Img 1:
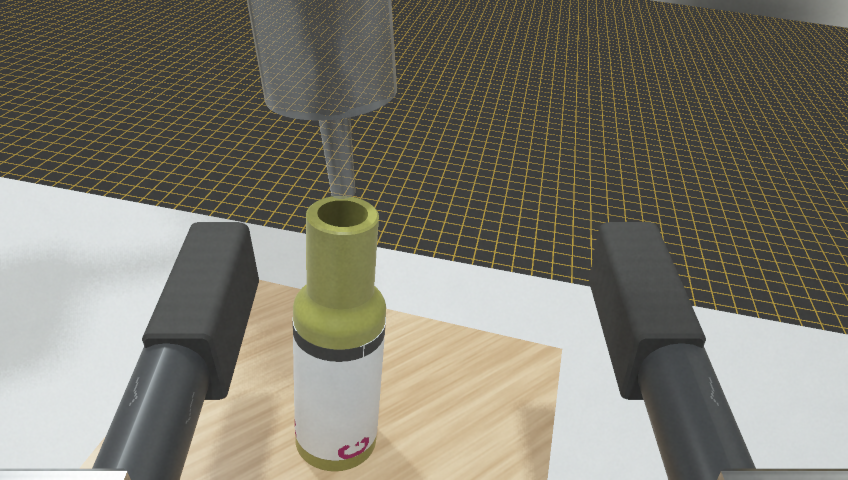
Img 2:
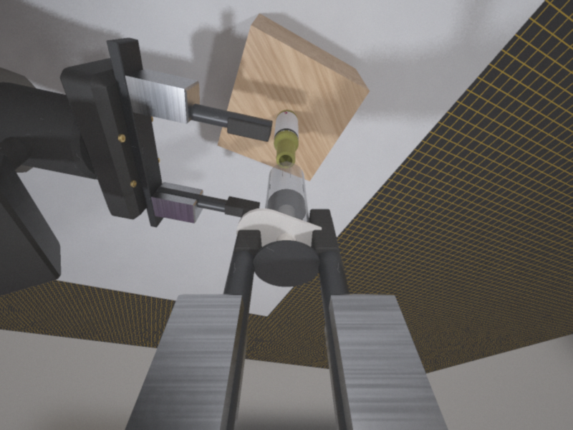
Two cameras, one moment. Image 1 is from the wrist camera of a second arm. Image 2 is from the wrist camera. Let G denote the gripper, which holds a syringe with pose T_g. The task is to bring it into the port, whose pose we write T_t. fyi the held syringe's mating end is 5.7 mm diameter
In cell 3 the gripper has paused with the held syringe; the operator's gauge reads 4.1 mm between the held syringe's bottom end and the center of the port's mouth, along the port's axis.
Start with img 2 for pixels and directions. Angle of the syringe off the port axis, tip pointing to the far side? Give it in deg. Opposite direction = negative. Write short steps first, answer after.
If it were straight, the syringe would be seen about 34° from end-on
It's seen about 26° from end-on
Its rear end leans 34 - 26 = 8° to the near side, so its tip points to the far side
Answer: +8
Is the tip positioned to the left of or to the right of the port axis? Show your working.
Tip at (286, 164), port at (285, 160)
Gap along the axis ≈ 4.1 mm
Pushed straight in, it lands at (286, 160)
Its miss has a component of 0.9 px right
Scale that way ≈ 1.41 px/mm
Offset = 0.9 / 1.41 = 0.6 mm
Answer: Right
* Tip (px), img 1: (343, 192)
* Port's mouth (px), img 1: (342, 213)
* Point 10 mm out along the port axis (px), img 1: (344, 166)
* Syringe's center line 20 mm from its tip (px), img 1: (331, 92)
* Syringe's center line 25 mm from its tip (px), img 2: (286, 182)
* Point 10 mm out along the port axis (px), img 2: (285, 168)
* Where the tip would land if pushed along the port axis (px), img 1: (342, 211)
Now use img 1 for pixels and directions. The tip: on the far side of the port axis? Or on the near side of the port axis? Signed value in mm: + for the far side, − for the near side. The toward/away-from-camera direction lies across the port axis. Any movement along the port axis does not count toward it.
+0.6
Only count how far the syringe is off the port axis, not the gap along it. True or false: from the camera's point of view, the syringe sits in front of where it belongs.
False
